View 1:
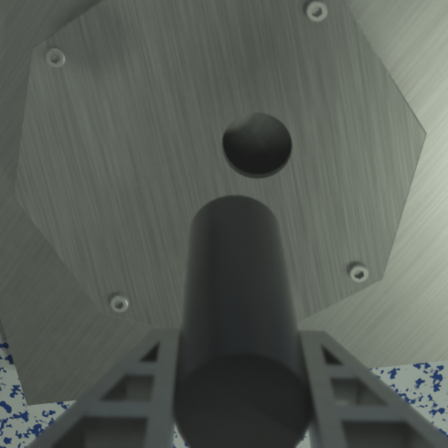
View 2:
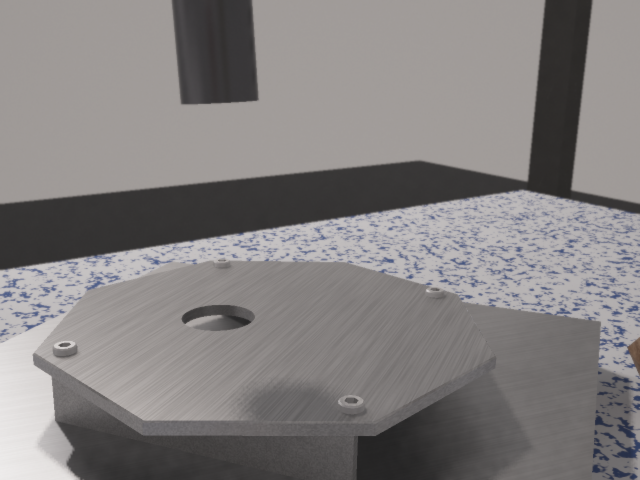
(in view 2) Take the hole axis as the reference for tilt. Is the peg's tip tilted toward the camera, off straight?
Yes.
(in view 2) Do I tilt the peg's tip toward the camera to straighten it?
No.
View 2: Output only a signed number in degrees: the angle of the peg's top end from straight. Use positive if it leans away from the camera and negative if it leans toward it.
3.1
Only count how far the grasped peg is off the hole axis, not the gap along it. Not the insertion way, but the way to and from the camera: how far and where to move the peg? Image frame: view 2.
2.7 mm farther from the camera
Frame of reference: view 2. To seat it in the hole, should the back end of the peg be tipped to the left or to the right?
right
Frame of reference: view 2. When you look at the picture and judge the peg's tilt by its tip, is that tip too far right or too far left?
The tip is too far right.
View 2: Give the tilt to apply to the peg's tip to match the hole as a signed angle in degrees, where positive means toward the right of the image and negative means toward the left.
-3.5°
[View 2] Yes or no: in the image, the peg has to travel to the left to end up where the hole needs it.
Yes
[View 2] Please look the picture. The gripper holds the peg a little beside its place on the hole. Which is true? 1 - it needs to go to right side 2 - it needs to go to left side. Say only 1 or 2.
2
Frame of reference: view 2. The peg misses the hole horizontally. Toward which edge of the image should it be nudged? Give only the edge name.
left
